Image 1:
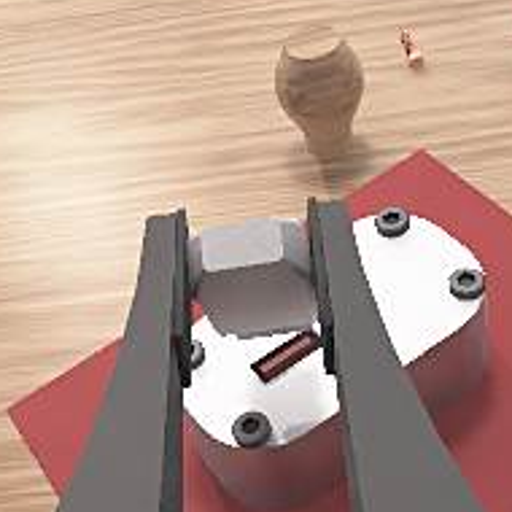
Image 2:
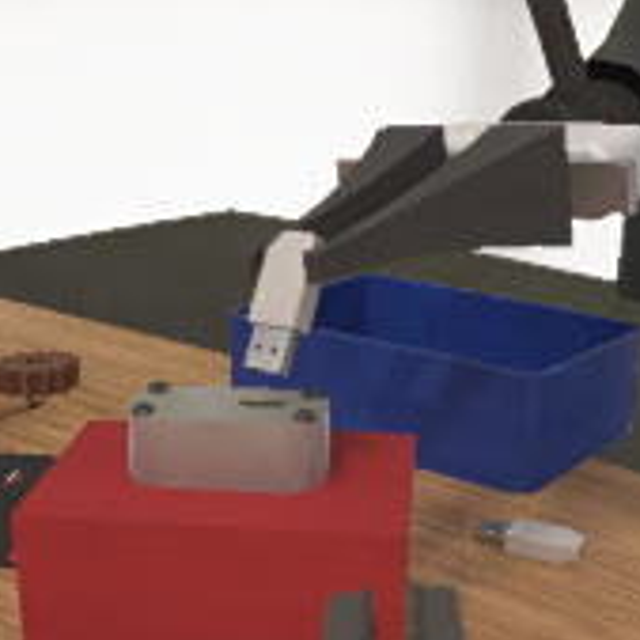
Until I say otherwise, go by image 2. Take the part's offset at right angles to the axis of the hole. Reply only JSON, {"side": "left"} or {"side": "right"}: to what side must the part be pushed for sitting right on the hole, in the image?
{"side": "left"}
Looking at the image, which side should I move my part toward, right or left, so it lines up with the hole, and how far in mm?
Left, 1 mm
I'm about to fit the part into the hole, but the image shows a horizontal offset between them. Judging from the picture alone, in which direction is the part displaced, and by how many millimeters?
Right, 1 mm.
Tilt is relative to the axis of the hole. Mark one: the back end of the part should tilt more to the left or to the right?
left
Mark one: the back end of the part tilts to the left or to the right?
right
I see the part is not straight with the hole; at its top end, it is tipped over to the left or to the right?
It is tipped to the right.
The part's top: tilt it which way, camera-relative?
Toward the camera.
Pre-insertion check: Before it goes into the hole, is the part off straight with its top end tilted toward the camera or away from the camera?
Its top end is tilted 20.7° away from the camera.
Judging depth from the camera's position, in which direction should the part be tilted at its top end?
Toward the camera's position
